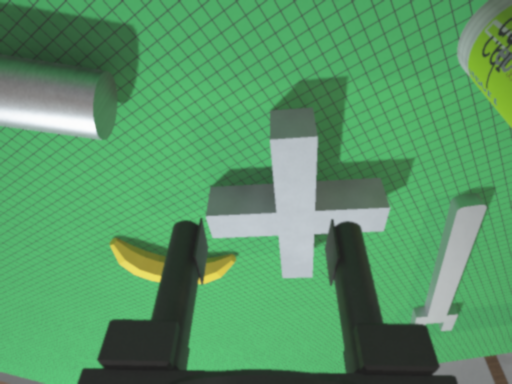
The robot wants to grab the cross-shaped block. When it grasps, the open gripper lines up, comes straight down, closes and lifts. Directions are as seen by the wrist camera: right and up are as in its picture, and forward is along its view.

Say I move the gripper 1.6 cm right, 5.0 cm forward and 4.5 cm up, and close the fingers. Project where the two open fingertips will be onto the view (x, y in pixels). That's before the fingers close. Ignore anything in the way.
[245, 146] and [337, 146]

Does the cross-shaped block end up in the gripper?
No

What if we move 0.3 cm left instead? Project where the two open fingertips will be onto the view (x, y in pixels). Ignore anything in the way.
[198, 233] and [320, 234]

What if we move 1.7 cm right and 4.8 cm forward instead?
[246, 223] and [339, 224]
